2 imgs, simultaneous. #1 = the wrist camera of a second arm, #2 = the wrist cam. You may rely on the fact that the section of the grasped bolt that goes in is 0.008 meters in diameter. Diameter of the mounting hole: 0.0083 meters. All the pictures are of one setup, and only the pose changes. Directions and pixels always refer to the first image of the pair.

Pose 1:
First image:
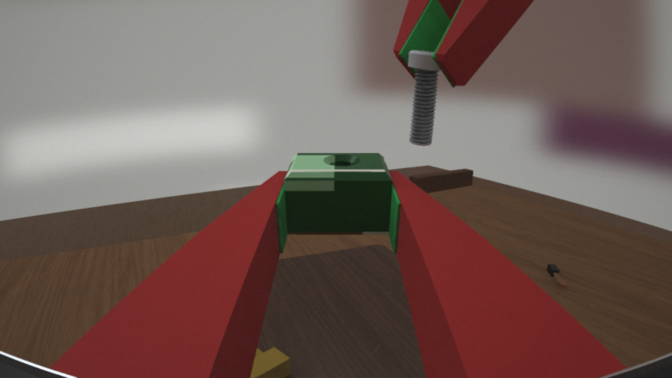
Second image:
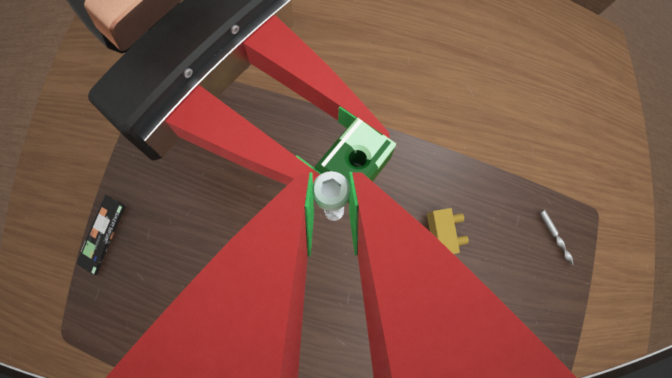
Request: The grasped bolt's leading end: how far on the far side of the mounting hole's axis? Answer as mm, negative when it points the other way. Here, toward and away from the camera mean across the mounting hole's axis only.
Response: 11

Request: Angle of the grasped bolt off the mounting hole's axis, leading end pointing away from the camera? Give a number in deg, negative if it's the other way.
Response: 2

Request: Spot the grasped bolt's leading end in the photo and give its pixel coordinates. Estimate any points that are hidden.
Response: (420, 142)

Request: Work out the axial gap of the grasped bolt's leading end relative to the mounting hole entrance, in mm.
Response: 4 mm

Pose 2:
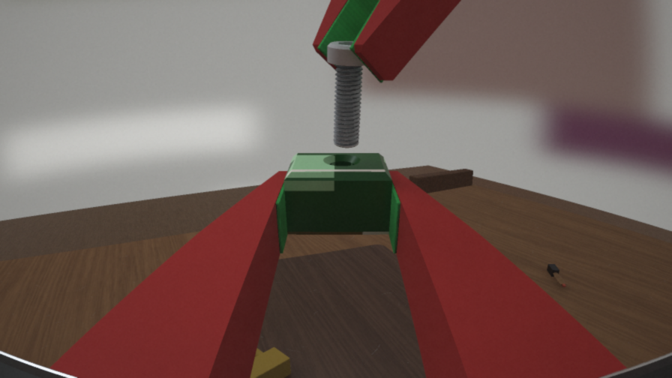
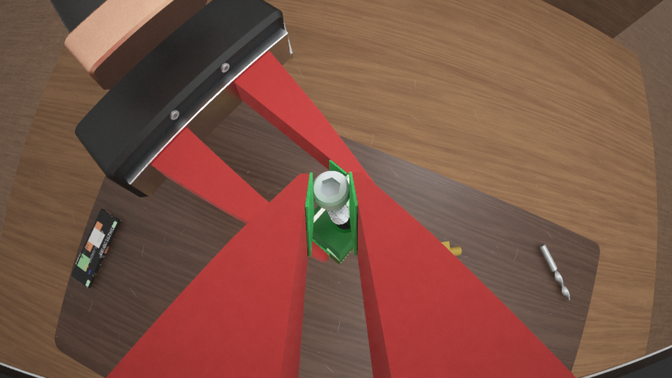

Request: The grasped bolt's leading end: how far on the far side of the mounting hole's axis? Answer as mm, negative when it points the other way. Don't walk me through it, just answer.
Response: -2

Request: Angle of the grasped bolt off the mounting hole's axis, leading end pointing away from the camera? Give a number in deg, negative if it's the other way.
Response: 8

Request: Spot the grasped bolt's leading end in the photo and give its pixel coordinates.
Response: (346, 143)

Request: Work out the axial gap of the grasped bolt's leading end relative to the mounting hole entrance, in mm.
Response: 6 mm

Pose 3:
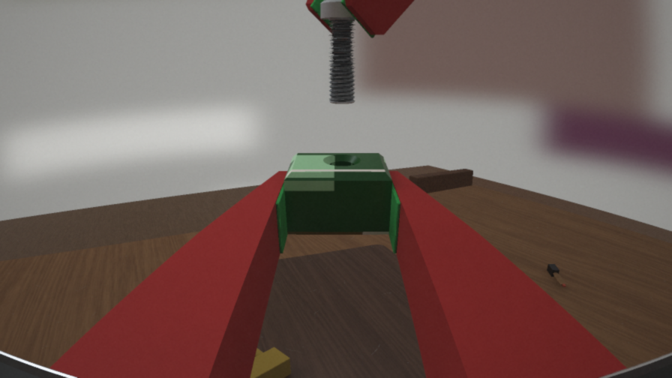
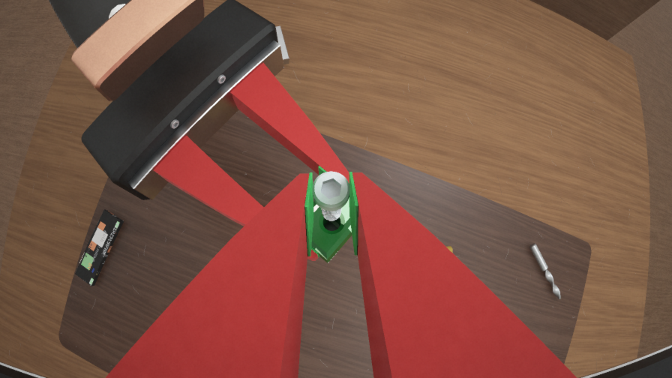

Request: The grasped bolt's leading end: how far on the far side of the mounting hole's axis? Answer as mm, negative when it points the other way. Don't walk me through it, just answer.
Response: 0

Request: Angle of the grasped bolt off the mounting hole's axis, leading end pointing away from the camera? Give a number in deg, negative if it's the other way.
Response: 0

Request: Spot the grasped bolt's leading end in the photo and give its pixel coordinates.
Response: (342, 102)

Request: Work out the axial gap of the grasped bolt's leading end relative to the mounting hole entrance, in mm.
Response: 19 mm
